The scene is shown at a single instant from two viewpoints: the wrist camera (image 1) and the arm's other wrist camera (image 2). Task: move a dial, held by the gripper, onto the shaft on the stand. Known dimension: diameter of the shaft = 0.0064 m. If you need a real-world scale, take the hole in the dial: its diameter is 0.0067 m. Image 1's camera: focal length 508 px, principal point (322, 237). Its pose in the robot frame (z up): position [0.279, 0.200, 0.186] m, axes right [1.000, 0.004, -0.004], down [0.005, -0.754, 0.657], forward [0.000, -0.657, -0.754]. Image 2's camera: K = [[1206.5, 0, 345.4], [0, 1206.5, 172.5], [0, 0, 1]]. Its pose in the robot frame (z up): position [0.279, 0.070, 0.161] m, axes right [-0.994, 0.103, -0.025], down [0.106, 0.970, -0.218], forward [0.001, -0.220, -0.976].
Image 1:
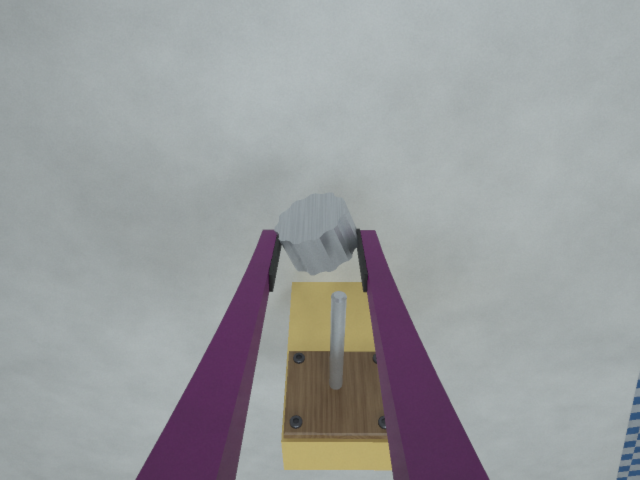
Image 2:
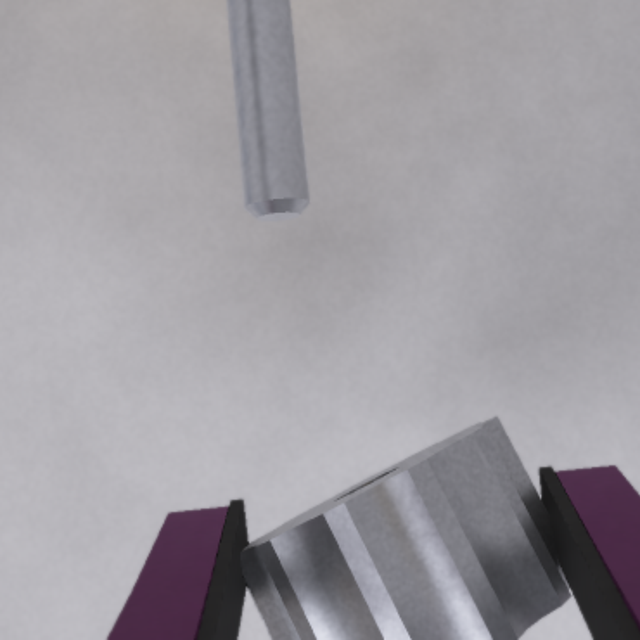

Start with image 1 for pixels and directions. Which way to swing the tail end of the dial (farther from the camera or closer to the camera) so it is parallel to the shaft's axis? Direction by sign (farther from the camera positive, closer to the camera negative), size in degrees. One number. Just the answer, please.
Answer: -0.1
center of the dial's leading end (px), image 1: (325, 248)
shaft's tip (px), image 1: (339, 295)
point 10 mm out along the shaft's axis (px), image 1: (339, 277)
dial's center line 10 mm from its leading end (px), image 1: (315, 228)
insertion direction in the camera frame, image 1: [0.00, 0.75, 0.66]
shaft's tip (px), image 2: (278, 216)
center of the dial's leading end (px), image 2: (366, 484)
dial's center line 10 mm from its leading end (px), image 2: (416, 586)
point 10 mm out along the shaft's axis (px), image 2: (287, 320)
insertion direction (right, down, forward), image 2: [-0.10, -0.97, 0.22]
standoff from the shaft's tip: 26 mm
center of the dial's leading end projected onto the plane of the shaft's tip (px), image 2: (337, 210)
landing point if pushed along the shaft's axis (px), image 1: (324, 294)
